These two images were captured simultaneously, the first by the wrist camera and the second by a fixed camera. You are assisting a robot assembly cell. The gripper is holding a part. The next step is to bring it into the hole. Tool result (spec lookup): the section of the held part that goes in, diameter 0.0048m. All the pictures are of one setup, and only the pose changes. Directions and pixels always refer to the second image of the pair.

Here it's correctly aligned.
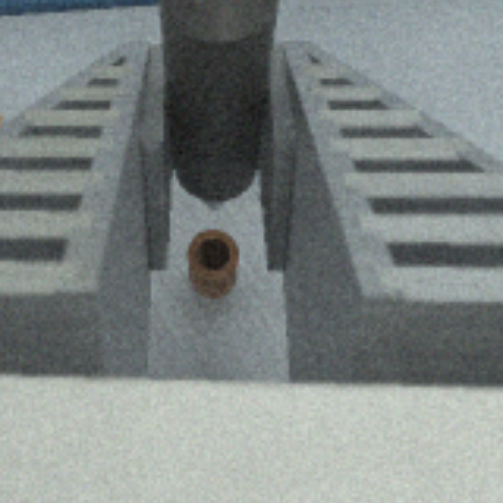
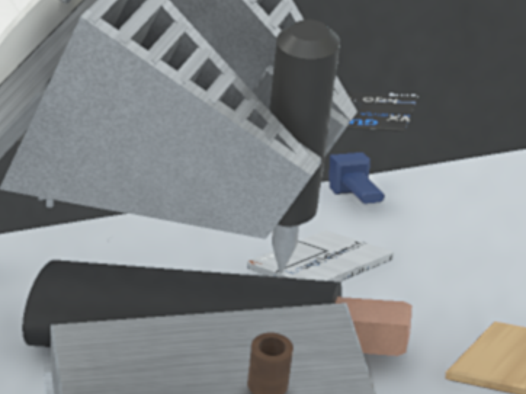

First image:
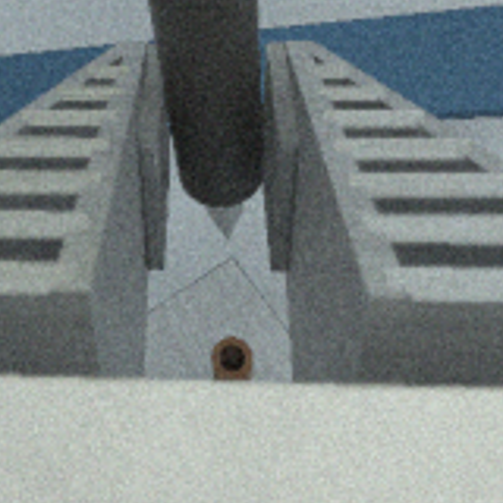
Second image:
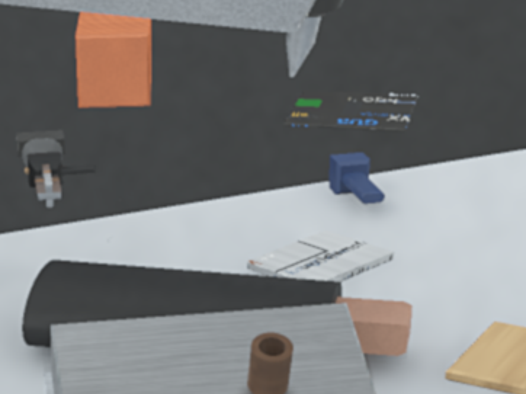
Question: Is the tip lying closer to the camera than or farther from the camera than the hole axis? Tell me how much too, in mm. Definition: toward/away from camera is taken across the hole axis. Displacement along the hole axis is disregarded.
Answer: 0.7 mm farther
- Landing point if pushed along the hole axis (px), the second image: (262, 343)

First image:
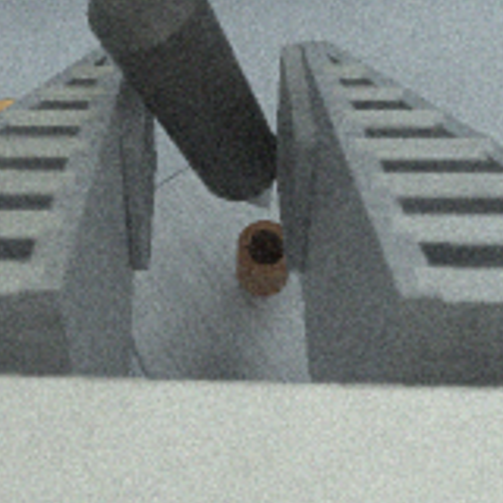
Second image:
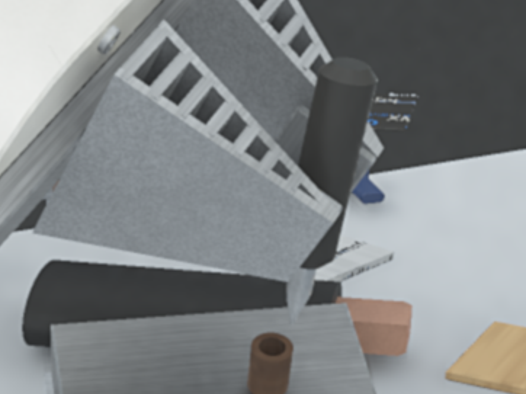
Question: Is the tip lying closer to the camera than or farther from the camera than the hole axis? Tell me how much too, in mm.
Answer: 0.9 mm closer
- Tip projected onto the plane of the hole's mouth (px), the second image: (287, 351)

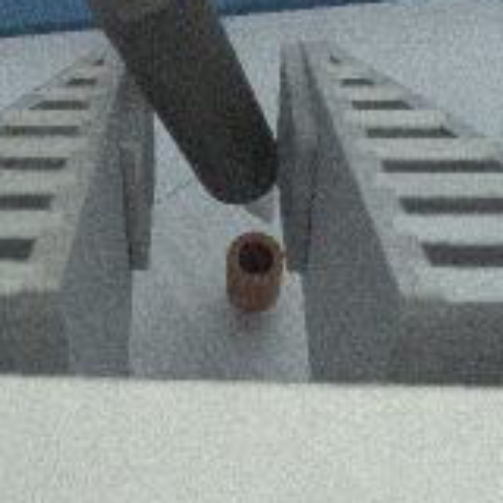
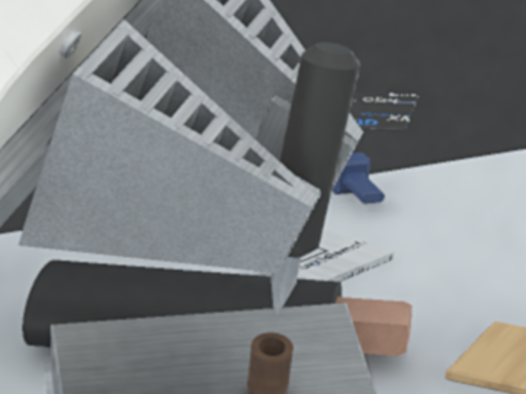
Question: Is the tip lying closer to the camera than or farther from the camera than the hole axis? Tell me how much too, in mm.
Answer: 1.7 mm closer
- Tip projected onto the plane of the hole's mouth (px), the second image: (271, 352)

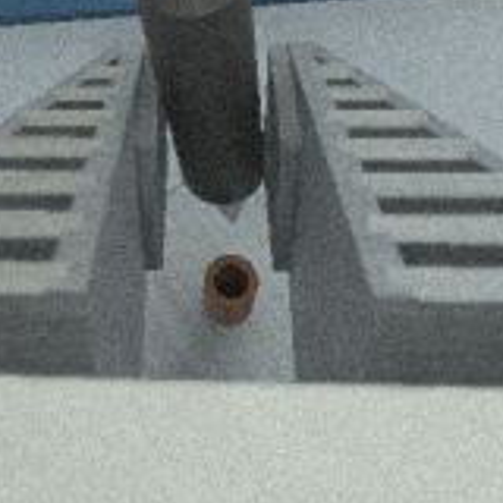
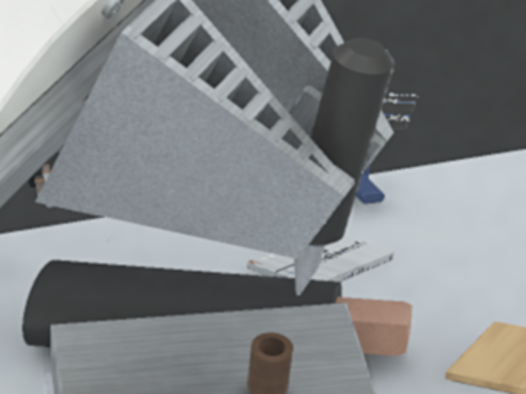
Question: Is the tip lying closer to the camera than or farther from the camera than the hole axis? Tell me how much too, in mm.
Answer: 0.9 mm closer
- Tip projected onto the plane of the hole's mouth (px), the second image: (290, 351)
